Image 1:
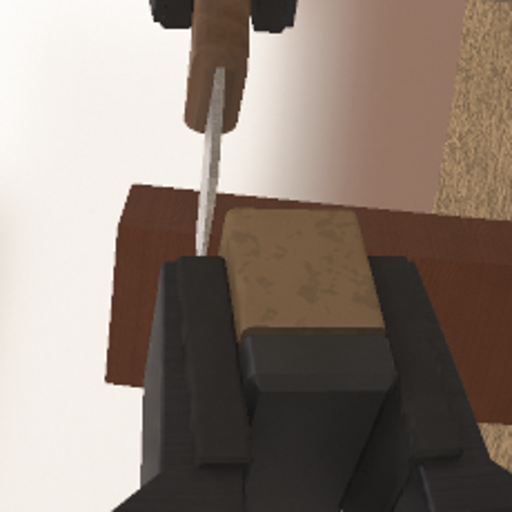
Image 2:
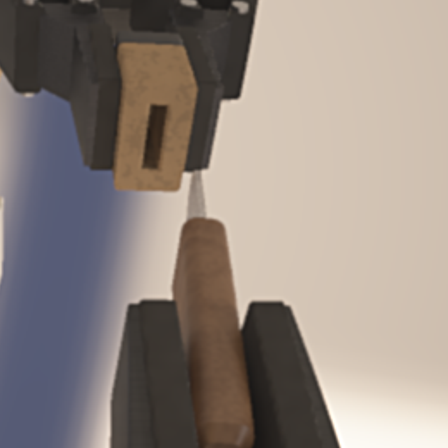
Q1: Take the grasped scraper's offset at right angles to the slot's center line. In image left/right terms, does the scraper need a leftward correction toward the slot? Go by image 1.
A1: No
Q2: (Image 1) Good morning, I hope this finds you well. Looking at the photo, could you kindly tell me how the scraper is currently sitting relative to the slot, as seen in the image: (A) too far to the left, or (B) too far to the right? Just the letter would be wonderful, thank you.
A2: A
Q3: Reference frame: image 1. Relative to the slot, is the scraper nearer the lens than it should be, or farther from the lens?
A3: Farther
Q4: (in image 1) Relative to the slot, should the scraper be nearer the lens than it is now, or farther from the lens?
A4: Nearer
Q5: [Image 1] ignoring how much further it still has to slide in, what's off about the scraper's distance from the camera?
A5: it's too far
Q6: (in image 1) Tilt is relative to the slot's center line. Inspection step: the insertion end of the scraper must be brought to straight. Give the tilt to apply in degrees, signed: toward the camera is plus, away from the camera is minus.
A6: 7.8°
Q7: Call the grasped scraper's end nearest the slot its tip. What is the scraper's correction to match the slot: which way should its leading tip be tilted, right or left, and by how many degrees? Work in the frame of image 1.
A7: Right, 9.3 degrees
